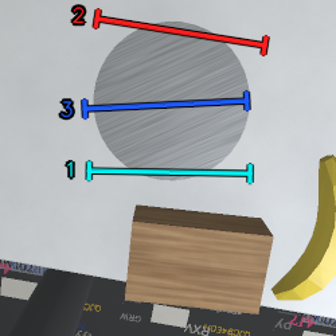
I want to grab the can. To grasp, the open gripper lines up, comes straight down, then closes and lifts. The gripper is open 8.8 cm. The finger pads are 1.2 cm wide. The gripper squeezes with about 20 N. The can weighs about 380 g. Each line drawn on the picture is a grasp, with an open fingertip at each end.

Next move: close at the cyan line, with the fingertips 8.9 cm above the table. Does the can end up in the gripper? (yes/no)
no
